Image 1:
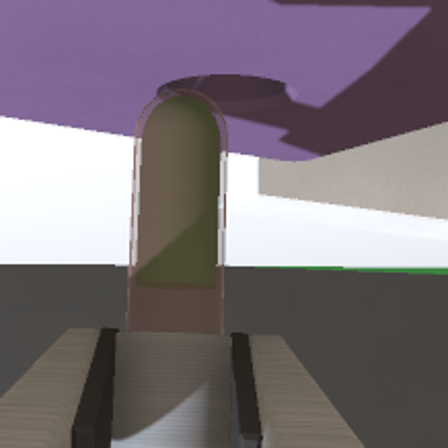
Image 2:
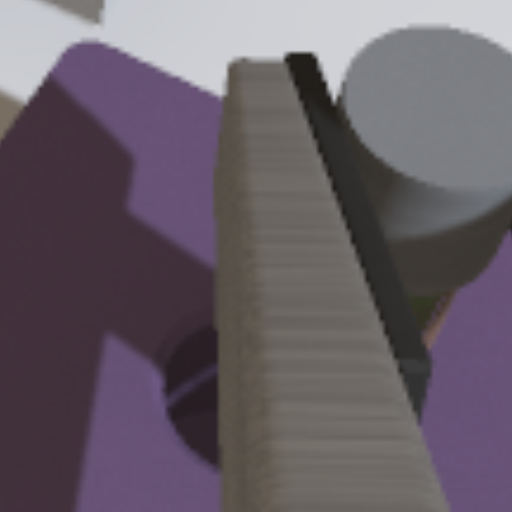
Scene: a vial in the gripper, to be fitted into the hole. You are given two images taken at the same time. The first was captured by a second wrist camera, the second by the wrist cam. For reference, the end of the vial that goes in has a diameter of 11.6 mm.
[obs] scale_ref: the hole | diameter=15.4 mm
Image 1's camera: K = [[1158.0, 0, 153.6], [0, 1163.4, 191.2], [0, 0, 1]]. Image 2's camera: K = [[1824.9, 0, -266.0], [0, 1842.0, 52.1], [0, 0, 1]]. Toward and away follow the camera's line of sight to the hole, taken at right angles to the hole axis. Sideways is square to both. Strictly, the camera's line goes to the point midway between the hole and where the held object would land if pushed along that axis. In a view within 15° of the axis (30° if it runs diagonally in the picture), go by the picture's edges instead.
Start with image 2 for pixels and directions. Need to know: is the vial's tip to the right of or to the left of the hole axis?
Right
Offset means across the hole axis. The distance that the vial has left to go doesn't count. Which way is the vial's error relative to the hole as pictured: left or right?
Right
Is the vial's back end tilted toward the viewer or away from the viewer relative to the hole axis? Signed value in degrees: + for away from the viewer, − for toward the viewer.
1
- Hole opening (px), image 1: (226, 94)
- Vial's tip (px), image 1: (182, 91)
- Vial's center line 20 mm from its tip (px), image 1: (177, 251)
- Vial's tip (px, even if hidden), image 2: (320, 408)
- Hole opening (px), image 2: (252, 390)
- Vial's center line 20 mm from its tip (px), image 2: (371, 286)
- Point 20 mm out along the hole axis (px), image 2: (292, 269)
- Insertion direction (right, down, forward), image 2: [0.06, 0.62, 0.78]
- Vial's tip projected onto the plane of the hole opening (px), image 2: (319, 409)
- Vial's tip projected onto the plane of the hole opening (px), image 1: (183, 89)
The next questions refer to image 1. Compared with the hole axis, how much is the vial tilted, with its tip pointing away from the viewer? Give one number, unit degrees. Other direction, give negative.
0
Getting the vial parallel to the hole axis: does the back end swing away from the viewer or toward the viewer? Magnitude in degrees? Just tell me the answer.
0 degrees
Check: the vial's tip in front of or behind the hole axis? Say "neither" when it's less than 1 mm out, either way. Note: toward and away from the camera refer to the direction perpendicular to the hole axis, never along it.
In front
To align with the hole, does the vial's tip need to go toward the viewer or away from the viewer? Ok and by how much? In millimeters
1.8 mm away
